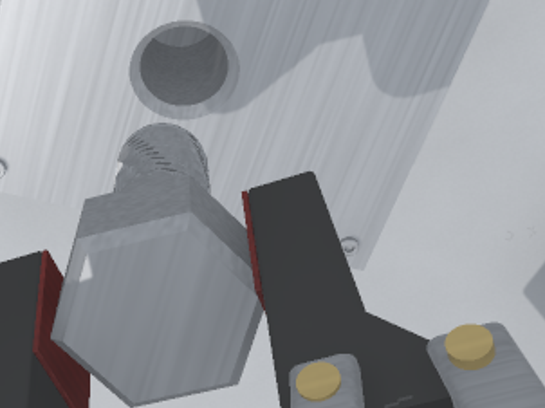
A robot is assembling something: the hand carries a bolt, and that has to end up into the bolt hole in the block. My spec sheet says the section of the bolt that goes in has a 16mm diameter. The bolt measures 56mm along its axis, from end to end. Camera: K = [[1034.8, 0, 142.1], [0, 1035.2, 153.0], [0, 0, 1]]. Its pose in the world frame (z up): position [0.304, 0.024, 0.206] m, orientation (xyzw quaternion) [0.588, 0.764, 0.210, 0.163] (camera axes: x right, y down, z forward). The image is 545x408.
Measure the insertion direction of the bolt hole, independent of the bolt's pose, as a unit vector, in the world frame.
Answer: [0.00, 0.00, -1.00]
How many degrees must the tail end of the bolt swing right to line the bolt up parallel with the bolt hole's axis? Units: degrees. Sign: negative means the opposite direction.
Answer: 1
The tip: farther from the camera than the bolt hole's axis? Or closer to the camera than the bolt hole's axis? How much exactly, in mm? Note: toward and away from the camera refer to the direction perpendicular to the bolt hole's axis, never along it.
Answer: 7.7 mm farther
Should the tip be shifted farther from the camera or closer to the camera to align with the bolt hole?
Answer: closer
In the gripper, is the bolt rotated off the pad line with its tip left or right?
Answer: left
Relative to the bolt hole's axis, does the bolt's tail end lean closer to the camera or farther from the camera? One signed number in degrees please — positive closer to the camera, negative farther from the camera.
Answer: 11
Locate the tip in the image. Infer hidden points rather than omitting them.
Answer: (162, 163)
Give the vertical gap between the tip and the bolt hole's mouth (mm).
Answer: 20.3
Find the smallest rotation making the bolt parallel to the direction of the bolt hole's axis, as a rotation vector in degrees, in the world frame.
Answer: [-4, 10, 0]
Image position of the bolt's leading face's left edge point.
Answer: (121, 165)
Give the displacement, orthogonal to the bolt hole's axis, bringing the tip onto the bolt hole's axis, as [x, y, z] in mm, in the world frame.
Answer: [-8.8, 2.2, 0.0]
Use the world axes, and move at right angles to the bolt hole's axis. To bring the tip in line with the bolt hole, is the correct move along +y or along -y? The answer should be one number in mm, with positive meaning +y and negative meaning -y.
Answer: 2.2
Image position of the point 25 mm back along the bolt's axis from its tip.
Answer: (161, 220)
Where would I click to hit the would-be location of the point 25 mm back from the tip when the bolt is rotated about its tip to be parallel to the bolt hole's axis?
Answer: (164, 248)
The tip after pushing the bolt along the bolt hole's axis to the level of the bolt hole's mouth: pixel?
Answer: (160, 108)
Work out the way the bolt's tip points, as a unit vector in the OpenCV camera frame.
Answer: [0.02, -0.34, 0.94]
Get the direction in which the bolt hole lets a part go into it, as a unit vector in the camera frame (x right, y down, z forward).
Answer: [0.00, -0.51, 0.86]
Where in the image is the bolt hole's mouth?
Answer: (184, 71)
